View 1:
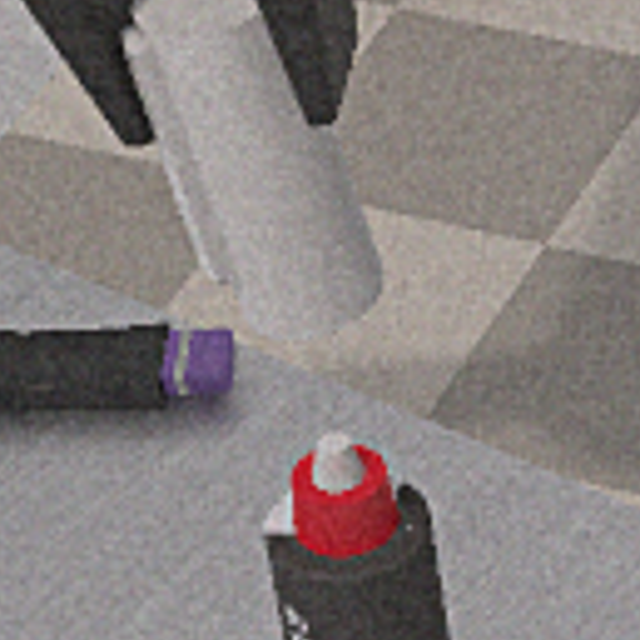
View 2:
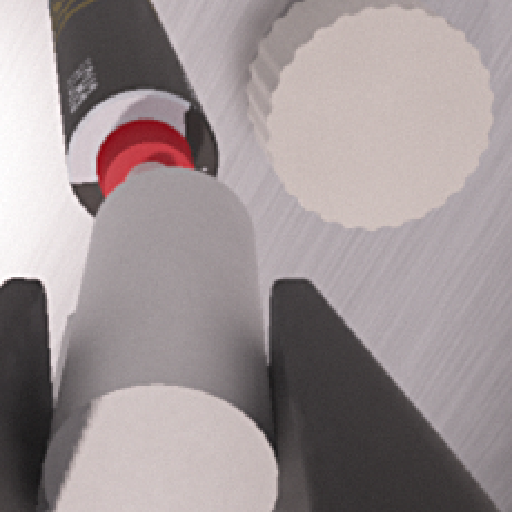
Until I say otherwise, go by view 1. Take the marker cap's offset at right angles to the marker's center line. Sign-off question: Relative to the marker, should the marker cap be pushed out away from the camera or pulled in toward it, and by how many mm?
In toward the camera, 3.2 mm

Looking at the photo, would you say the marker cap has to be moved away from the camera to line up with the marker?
No

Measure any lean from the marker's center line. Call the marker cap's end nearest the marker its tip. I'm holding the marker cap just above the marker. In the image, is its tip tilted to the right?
Yes

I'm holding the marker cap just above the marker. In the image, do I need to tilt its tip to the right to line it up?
No

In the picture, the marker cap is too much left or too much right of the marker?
Too much right

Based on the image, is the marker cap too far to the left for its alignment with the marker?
No

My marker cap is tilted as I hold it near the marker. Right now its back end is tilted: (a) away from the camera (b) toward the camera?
a
